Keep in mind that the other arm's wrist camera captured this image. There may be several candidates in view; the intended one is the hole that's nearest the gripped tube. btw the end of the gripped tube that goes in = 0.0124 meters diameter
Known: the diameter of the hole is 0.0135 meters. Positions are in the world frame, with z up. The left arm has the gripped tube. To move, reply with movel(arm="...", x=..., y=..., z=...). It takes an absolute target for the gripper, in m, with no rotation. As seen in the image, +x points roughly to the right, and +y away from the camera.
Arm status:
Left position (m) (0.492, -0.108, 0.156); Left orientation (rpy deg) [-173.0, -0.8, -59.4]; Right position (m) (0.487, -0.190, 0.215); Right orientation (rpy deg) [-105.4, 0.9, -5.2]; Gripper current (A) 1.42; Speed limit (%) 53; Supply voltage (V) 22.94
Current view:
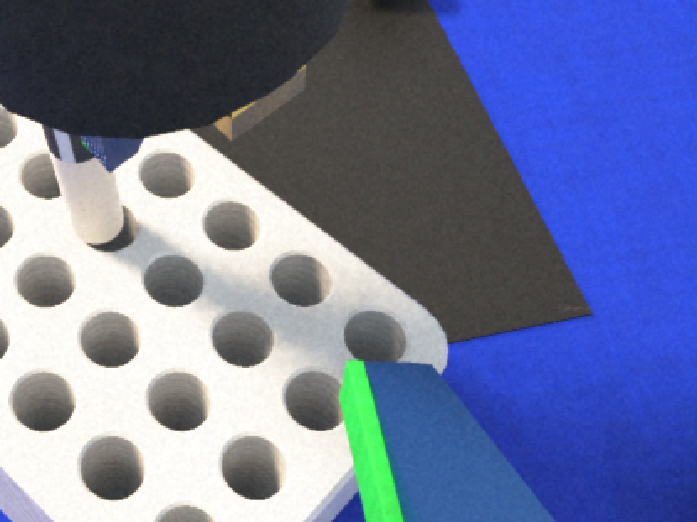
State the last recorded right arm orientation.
[-105.4, 0.9, -5.2]
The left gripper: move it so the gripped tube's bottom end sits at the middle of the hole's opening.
movel(arm="left", x=0.495, y=-0.109, z=0.155)
